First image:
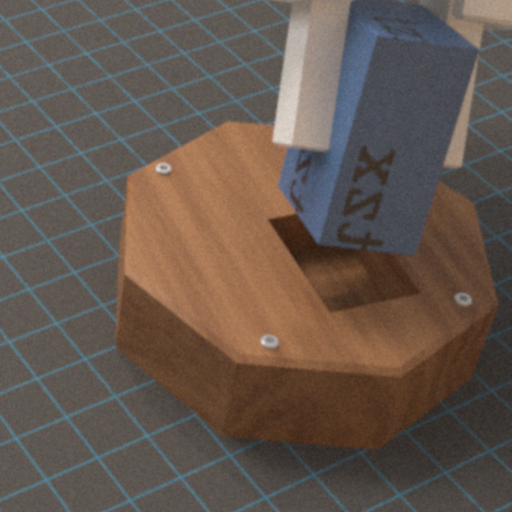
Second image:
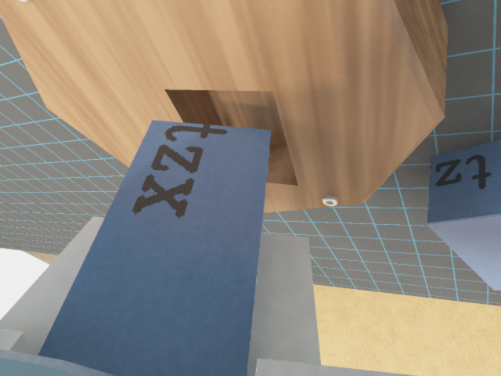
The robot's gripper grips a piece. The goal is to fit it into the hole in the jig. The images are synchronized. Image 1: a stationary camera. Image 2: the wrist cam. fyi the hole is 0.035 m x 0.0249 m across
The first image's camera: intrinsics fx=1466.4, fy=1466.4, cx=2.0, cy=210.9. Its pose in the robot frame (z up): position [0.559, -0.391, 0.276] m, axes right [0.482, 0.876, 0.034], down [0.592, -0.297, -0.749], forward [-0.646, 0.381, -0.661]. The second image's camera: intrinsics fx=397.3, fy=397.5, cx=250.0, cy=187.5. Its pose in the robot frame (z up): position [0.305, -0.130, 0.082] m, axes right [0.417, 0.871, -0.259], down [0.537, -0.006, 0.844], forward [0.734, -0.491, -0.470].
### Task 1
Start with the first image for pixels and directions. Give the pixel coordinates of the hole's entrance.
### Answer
(342, 255)

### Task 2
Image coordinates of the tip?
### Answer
(343, 220)

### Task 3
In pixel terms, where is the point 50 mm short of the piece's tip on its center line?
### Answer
(399, 24)

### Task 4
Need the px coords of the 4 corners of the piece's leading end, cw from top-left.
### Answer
(277, 186), (366, 197), (415, 256), (317, 245)

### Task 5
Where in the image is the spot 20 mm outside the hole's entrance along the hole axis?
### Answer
(357, 194)

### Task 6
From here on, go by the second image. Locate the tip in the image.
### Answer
(213, 185)

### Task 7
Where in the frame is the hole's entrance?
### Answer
(238, 142)

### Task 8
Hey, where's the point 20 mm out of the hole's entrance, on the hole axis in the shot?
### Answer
(213, 214)

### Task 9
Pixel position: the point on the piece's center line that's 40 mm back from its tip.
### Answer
(173, 356)

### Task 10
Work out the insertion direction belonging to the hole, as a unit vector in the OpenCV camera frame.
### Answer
[0.26, -0.84, 0.47]

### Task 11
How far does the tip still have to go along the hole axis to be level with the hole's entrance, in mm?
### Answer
13 mm

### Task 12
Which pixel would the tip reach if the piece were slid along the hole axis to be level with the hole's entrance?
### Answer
(229, 142)

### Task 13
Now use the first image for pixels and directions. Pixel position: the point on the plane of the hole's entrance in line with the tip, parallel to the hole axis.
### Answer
(334, 257)

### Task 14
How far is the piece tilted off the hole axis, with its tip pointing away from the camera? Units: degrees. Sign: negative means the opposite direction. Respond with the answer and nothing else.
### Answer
-19.4

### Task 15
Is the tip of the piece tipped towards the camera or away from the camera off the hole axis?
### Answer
Towards

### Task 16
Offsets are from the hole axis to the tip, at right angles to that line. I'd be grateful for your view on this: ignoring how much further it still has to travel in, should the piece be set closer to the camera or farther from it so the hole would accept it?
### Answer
farther

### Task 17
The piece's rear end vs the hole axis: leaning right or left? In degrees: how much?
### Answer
Right, 1.7°

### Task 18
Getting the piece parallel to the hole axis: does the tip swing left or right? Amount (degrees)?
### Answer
Right, 1.7°

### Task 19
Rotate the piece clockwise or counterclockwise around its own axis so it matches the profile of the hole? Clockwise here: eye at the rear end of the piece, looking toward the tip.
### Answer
Counterclockwise

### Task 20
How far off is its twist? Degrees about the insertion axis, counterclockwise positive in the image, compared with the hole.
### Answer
-13.3

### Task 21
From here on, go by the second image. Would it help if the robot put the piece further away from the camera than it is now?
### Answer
No

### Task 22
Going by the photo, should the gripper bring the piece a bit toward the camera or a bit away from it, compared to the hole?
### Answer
A bit toward the camera, 1 mm.
